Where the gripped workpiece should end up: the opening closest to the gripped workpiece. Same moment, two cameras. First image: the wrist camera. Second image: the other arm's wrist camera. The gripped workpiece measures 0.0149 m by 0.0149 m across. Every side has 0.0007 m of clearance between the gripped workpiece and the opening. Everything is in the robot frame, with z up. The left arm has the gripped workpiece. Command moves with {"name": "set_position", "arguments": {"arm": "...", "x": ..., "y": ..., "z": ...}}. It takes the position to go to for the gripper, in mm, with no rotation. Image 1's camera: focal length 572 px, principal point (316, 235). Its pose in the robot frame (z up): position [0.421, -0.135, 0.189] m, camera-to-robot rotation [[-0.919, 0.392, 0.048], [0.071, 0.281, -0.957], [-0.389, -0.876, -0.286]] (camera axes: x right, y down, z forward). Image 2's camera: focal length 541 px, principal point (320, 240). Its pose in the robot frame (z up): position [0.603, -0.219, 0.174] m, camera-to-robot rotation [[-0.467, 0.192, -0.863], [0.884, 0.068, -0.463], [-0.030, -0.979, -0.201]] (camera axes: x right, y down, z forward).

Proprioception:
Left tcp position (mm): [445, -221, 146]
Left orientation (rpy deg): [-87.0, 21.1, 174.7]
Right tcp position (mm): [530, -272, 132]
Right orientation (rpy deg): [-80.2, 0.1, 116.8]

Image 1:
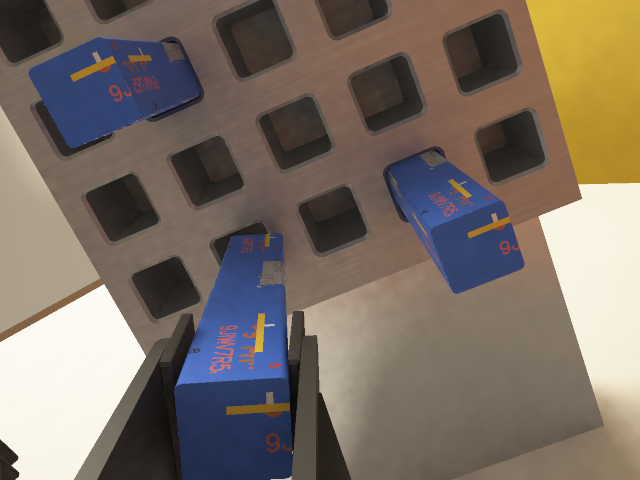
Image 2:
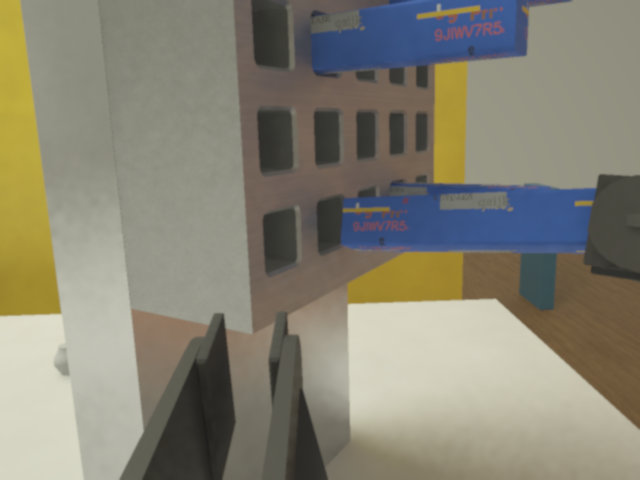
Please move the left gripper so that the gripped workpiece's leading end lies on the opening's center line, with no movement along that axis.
{"name": "set_position", "arguments": {"arm": "left", "x": 448, "y": -221, "z": 147}}
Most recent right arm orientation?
[-80.2, 0.1, 116.8]
